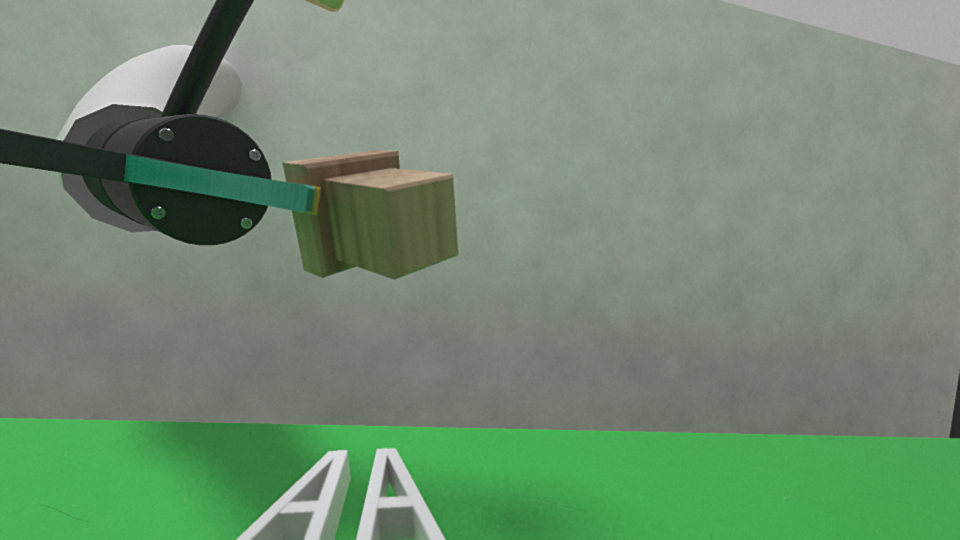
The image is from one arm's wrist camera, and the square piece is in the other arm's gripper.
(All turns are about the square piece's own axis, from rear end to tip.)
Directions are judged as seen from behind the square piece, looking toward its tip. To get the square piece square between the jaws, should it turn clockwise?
No
